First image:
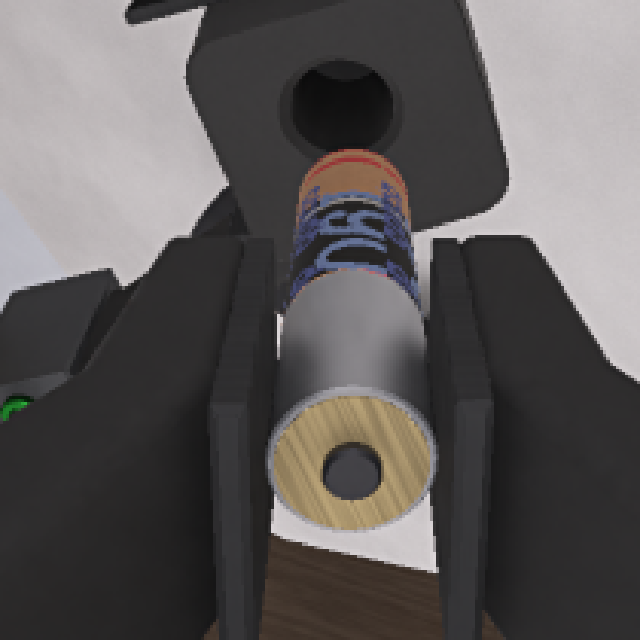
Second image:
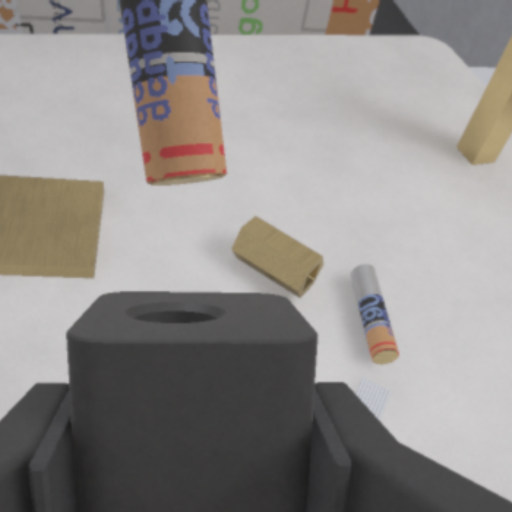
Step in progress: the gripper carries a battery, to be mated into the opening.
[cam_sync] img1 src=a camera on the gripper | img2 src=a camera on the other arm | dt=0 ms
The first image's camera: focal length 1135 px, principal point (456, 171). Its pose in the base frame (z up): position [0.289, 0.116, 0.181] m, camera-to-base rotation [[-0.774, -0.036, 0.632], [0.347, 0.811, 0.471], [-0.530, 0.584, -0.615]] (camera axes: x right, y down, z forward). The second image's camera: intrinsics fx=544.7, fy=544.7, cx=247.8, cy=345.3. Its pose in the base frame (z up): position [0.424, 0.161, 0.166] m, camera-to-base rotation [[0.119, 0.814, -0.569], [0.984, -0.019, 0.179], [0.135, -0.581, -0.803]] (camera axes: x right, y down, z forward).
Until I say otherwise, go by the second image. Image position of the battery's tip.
(187, 181)
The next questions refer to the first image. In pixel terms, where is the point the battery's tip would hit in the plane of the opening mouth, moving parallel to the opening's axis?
(354, 121)
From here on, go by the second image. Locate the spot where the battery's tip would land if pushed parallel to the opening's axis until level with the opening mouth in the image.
(187, 310)
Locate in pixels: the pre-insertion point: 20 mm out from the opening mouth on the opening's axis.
(175, 156)
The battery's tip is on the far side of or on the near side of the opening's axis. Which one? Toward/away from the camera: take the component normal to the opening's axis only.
far side
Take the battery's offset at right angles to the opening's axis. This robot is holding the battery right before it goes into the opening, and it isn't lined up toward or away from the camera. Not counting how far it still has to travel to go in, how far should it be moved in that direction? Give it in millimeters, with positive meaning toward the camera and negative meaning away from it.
+1.0 mm
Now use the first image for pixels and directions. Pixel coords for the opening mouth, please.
(341, 112)
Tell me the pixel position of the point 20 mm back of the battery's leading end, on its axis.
(353, 290)
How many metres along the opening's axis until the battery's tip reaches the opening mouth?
0.0170 m
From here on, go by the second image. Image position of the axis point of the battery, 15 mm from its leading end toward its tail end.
(170, 55)
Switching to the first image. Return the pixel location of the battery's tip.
(353, 199)
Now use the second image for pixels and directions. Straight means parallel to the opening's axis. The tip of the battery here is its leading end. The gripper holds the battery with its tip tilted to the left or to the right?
The tip is tilted to the right.
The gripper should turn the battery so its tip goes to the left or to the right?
So the tip goes to the left.
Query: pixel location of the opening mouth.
(175, 311)
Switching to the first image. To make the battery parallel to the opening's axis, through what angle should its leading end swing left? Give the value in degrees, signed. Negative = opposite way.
0
